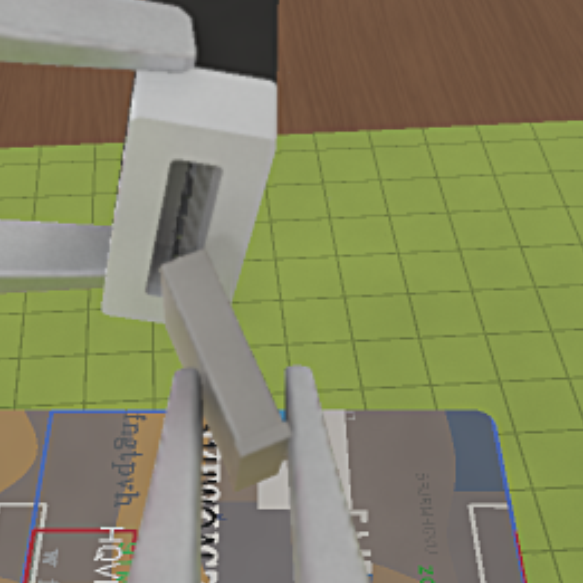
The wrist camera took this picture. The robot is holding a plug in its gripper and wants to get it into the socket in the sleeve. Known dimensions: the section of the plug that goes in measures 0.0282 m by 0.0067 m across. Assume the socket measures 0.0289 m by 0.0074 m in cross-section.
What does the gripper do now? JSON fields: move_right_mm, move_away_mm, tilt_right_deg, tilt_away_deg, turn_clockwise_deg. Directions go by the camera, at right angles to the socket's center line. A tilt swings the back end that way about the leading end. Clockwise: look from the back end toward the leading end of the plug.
{"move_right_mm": -0.9, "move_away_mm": -1.8, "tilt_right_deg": -27, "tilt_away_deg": -22, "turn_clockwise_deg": 14}
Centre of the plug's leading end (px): (183, 289)
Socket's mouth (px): (181, 234)
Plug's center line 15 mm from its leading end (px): (224, 382)
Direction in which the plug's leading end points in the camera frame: [-0.39, -0.89, 0.22]
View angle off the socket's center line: 46°
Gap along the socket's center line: 9.2 mm
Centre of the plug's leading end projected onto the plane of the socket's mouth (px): (187, 243)
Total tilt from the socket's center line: 34°
